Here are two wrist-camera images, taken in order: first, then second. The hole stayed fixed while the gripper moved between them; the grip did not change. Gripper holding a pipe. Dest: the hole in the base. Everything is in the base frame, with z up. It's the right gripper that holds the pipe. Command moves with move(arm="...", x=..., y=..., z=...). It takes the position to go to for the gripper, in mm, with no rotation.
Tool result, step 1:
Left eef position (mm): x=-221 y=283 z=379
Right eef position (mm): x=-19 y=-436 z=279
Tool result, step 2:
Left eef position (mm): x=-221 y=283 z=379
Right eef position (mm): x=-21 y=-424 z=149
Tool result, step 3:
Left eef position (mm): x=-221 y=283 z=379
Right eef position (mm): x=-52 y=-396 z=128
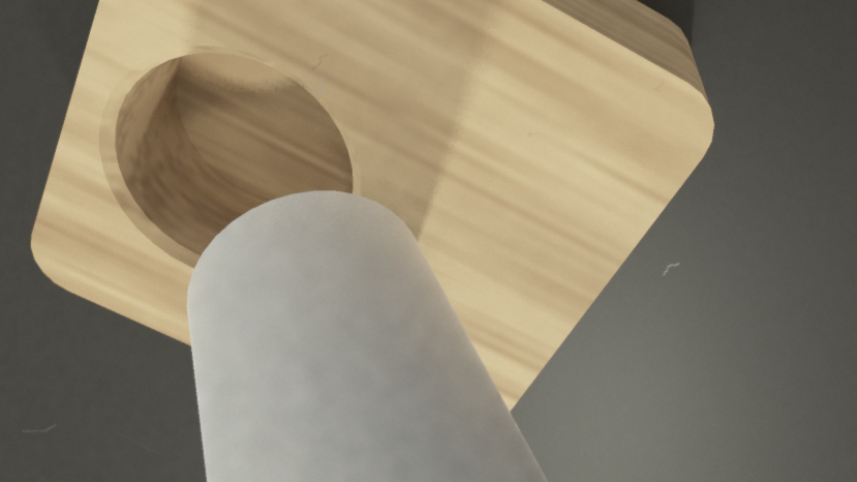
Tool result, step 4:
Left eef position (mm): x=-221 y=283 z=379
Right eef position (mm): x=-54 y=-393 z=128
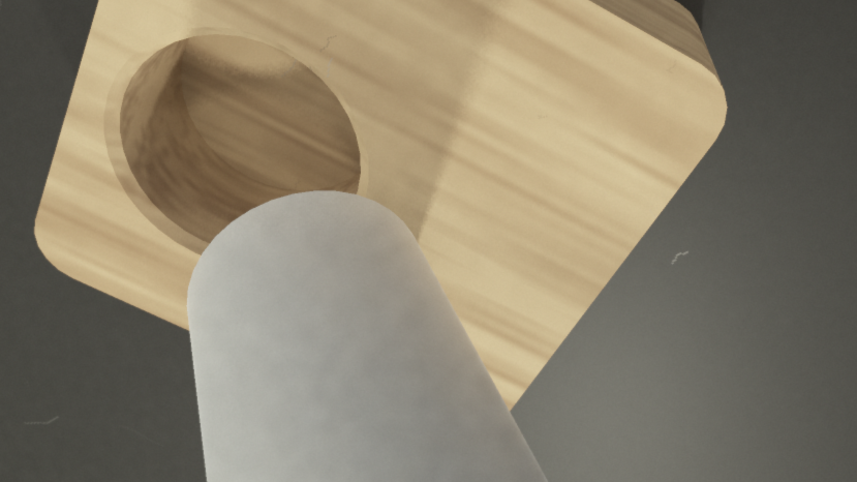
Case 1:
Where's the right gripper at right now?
x=-54 y=-393 z=128

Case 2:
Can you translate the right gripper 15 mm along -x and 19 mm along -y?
move(arm="right", x=-69, y=-412, z=128)
